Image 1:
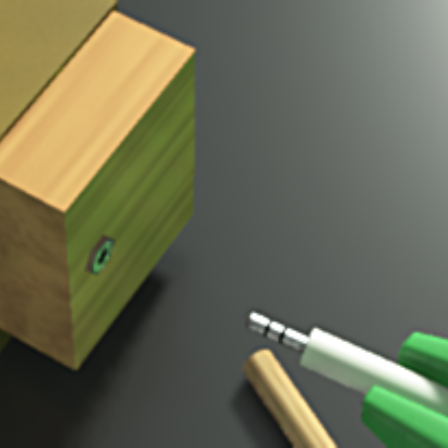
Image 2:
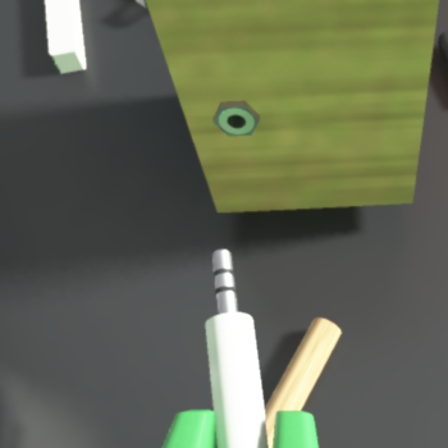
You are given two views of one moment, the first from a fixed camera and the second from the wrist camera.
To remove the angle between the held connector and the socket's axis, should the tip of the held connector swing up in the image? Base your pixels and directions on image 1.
Yes

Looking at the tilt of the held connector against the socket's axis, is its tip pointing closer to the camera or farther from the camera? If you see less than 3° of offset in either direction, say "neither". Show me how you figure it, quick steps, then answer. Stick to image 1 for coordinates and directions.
If it were straight, the held connector would be seen about 75° from end-on
It's seen about 83° from end-on
Its rear end leans 83 - 75 = 8° farther from the camera, so its tip points closer to the camera
Answer: Closer

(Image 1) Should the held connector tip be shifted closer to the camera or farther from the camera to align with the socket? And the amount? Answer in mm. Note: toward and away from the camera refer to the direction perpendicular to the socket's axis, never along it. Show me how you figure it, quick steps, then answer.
Image 1: tip at [248, 320], socket at [102, 256]
Image 2: tip at [221, 252], socket at [236, 121]
Let g be the gap along the axis, d the offset away from image 1's camera, and s the offset downward in image 1
s ≈ -2.7 mm
In image 1 it looks 34.1 mm out along the axis: 0.94 g + 0.33 d = 34.1
In image 2 it looks -2.0 mm across the axis (right is positive): 0.65 d - 0.76 s = -2.0
Solving: g = 38.5 mm, d = -6.2 mm
Answer: Farther, 6.2 mm
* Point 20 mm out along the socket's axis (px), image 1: [177, 296]
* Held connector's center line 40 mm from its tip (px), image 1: [421, 398]
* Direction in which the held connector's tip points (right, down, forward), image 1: [-0.90, -0.36, 0.25]
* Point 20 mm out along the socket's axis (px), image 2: [234, 194]
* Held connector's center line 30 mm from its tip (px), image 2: [239, 410]
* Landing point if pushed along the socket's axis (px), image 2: [227, 97]
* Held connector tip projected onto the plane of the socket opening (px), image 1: [100, 241]

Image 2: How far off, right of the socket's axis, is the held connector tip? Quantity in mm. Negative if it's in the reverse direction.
-2.1

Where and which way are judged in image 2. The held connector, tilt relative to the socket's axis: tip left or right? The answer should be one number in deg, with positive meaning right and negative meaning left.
-8
